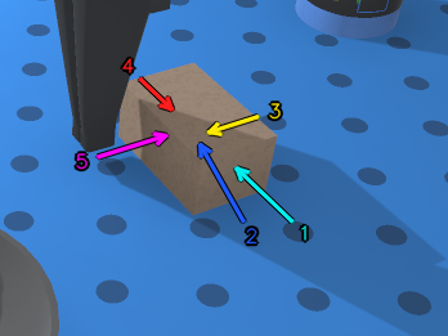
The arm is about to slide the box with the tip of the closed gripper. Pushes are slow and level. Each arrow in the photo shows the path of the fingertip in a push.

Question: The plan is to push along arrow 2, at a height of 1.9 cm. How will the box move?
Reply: It slides along with almost no turn.
